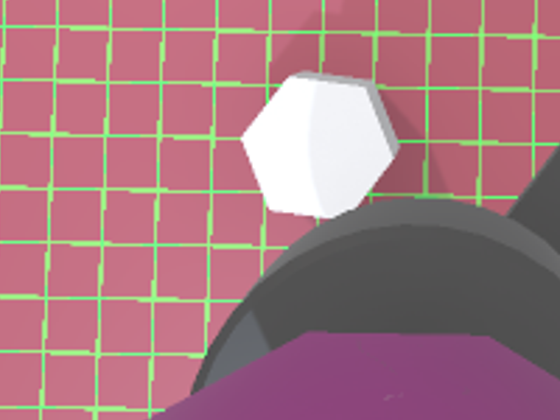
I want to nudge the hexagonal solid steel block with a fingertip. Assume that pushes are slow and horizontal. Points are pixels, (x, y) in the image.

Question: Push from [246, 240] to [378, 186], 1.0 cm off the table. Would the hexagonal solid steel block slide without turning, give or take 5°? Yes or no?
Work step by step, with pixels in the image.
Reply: In the image, it goes mostly right.
The center of mass is at [323, 142].
The push's line passes below the center of mass.
Pushing right, below the center of mass, turns it counterclockwise.
Answer: No
